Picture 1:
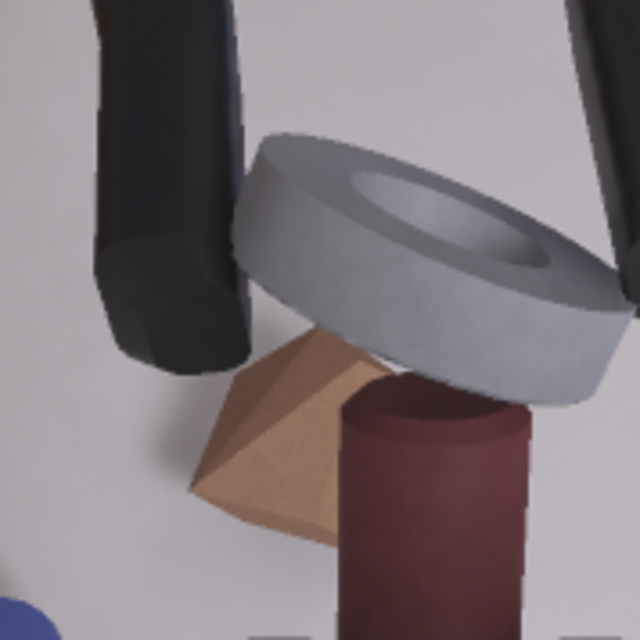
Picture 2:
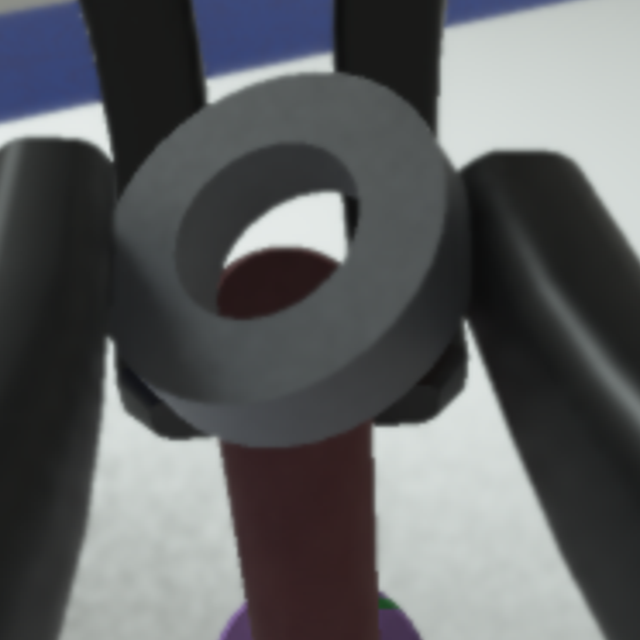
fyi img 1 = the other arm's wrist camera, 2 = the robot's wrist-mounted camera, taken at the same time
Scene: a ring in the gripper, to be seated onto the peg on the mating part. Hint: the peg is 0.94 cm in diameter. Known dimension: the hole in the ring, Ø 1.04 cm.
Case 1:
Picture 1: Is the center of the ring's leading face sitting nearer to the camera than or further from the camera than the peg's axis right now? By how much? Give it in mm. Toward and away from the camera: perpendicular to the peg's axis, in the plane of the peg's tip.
further, 0.6 mm
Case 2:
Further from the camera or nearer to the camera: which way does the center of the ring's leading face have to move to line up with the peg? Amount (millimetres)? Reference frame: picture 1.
nearer, 0.6 mm
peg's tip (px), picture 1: (436,394)
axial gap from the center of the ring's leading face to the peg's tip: 4.0 mm
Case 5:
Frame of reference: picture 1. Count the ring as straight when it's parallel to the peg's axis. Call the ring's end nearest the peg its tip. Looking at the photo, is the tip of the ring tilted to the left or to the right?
To the left.
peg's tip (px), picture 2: (283,307)
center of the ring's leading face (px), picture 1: (409,311)
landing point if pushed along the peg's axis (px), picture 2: (308,317)
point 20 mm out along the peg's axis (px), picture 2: (259,75)
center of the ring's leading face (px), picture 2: (305,277)
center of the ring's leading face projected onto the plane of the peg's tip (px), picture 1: (407,389)
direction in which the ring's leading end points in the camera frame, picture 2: [0.46, 0.60, 0.65]
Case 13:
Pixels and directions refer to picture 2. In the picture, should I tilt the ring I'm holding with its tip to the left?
Yes
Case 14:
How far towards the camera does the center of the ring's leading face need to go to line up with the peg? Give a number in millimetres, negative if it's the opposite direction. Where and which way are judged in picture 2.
-0.7
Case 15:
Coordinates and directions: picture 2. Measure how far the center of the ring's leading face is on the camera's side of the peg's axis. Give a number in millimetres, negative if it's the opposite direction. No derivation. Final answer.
0.7
